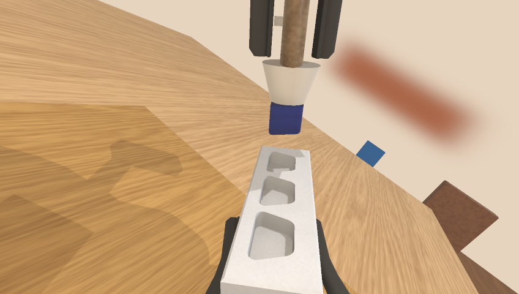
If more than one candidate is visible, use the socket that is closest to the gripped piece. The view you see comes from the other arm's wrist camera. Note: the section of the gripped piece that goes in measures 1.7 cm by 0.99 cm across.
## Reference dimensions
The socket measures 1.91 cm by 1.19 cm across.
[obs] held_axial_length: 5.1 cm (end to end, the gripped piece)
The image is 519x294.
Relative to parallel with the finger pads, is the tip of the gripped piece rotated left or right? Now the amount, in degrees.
0 deg
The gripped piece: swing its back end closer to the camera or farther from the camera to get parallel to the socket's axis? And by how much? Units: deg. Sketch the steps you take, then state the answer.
If it were straight, the gripped piece would be seen about 70° from end-on
It's seen about 70° from end-on
Its back end leans 70 - 70 = 0°
=> 0 deg
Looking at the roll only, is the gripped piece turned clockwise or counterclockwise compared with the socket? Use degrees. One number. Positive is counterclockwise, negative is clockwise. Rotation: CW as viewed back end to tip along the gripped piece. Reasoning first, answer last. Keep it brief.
Across its tip, its midline runs from (271, 125) to (299, 128)
Matched to the socket, that would run from (271, 125) to (299, 128)
So it's rolled about 0°
=> 0
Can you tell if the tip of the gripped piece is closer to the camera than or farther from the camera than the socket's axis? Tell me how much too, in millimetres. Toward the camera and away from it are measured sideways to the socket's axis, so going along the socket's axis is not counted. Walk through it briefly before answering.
Tip at (285, 126), socket at (278, 190)
Gap along the axis ≈ 22.4 mm
Pushed straight in, it lands at (279, 183)
Its miss has a component of 6.8 px farther from the camera
Scale that way ≈ 1.52 px/mm
Offset = 6.8 / 1.52 = 4.5 mm
=> 4.5 mm farther
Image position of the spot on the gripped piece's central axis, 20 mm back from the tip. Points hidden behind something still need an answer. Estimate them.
(291, 64)
